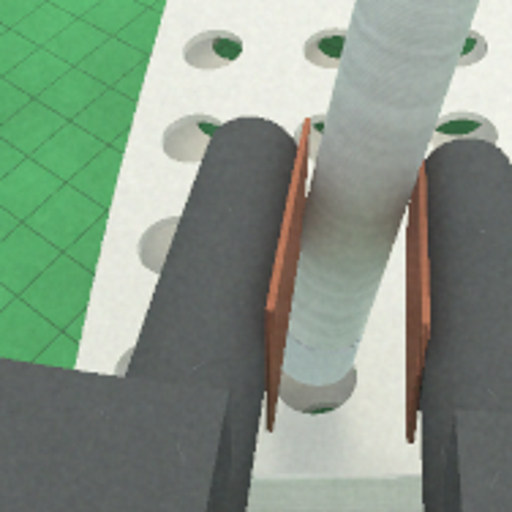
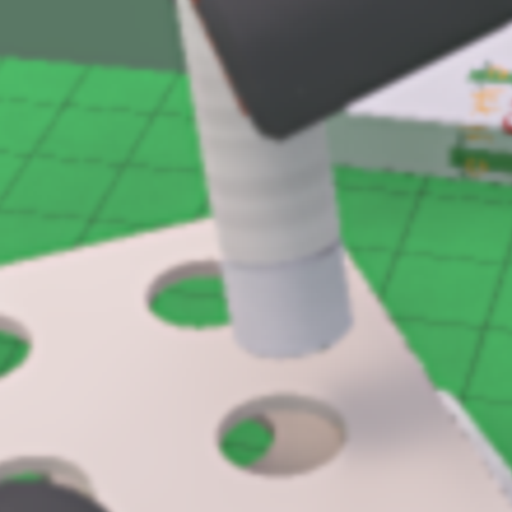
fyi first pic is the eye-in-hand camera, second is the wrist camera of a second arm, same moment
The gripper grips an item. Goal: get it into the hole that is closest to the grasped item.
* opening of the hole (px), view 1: [315, 377]
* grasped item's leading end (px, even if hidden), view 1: [313, 353]
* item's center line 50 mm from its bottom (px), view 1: [370, 152]
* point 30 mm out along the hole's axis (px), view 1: [297, 281]
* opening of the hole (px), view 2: [281, 434]
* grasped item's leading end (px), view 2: [294, 337]
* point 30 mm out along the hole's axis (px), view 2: [267, 220]
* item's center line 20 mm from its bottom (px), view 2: [269, 173]
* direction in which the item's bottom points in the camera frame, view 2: [0.16, 0.91, 0.38]
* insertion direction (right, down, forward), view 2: [0.07, 0.81, 0.58]
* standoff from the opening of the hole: 12.6 mm
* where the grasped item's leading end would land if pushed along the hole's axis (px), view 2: [299, 423]
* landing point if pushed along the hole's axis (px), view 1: [320, 389]
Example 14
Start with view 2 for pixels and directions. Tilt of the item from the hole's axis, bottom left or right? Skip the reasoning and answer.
right
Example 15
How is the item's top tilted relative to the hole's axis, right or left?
left
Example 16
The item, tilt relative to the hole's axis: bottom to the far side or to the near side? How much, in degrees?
near side, 13 deg
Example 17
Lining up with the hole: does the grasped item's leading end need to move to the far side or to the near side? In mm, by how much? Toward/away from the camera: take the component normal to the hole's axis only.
near side, 1.7 mm
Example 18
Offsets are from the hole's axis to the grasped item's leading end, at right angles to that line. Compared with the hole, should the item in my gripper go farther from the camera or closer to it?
It should go closer to the camera.
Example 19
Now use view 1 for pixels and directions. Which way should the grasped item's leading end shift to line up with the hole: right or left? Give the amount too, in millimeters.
left, 0.5 mm
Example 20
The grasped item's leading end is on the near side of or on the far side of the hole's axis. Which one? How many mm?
near side, 2.8 mm
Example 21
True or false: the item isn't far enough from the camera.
True
